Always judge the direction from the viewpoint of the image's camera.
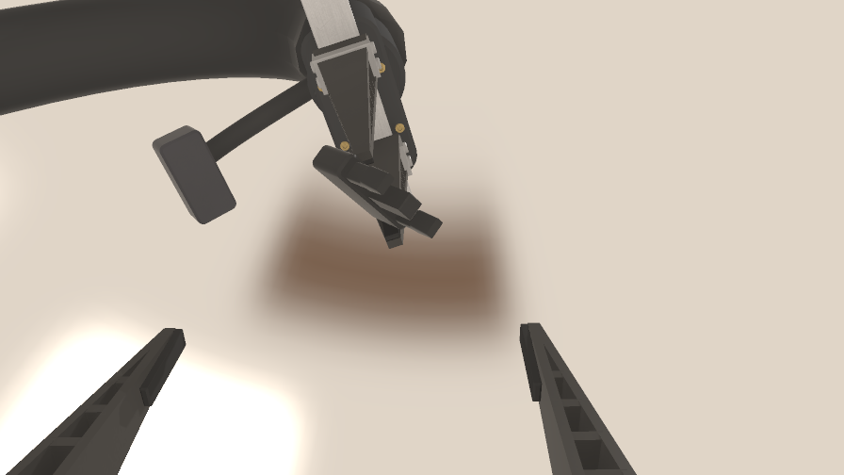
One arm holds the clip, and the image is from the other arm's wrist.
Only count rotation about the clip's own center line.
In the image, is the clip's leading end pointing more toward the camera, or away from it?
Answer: Toward

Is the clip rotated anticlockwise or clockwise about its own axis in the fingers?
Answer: Anticlockwise

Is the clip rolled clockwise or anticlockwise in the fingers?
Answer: Anticlockwise
